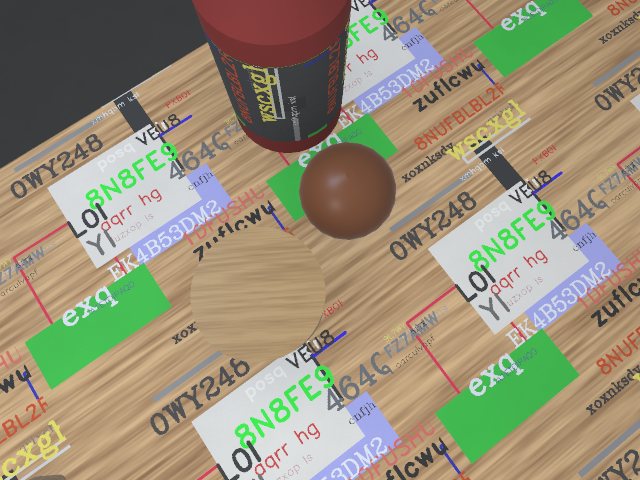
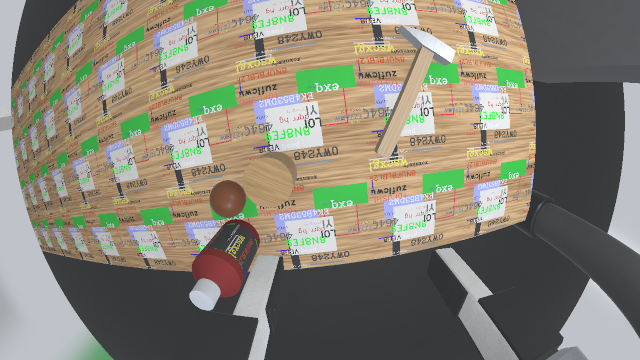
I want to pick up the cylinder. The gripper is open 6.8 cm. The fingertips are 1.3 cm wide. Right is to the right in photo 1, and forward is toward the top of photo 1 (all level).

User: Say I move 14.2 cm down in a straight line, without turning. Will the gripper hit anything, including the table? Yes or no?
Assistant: No
